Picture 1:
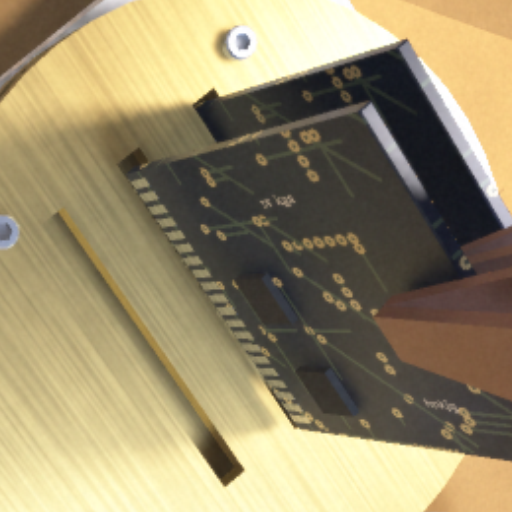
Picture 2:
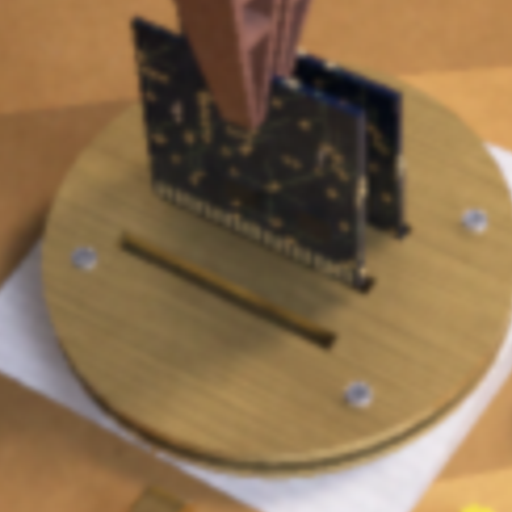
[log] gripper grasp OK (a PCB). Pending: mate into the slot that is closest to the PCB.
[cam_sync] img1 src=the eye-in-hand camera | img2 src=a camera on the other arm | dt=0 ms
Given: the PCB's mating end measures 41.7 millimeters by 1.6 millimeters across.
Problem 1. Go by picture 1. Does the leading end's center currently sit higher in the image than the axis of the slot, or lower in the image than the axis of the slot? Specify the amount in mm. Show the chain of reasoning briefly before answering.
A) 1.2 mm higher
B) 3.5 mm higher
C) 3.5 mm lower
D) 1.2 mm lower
Leading end at x=218, y=301, slot at x=219, y=292
Gap along the axis ≈ 2.3 mm
Pushed straight in, it lands at x=209, y=301
Its miss has a component of 9.5 px toward the bottom of the picture
Scale that way ≈ 7.67 px/mm
Offset = 9.5 / 7.67 = 1.2 mm
Final answer: D

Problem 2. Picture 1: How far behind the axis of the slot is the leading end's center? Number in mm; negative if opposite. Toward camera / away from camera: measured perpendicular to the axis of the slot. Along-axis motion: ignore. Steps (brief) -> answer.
Picture 1: leading end at x=218, y=301, slot at x=219, y=292
Picture 2: leading end at x=256, y=236, slot at x=261, y=236
Let g be the gap along the axis, d the offset away from picture 1's camera, and s the offset downward in picture 1
s ≈ 1.2 mm
In picture 1 it looks -0.1 mm out along the axis: 0.48 g + 0.88 d - 0.01 s = -0.1
In picture 2 it looks -1.0 mm across the axis (right is positive): 0.98 d + 0.22 s = -1.0
Solving: g = 2.2 mm, d = -1.3 mm
Final answer: -1.3

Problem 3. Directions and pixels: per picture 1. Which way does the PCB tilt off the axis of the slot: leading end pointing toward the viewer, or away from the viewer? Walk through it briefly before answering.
If it were straight, the PCB would be seen about 29° from end-on
It's seen about 32° from end-on
Its rear end leans 32 - 29 = 3° away from the viewer, so its leading end points toward the viewer
Final answer: Toward
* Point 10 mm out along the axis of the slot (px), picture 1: x=260, y=293
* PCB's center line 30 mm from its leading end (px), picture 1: x=378, y=297
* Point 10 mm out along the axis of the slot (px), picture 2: x=257, y=202
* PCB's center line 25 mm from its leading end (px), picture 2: x=249, y=142
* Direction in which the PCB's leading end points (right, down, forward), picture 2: [0.08, 0.63, 0.77]
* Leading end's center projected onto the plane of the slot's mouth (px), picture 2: x=257, y=244

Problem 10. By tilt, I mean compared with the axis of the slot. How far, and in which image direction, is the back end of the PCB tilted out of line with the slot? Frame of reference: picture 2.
2° to the right

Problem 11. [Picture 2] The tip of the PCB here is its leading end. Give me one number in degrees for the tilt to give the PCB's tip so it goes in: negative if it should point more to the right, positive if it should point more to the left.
-2°
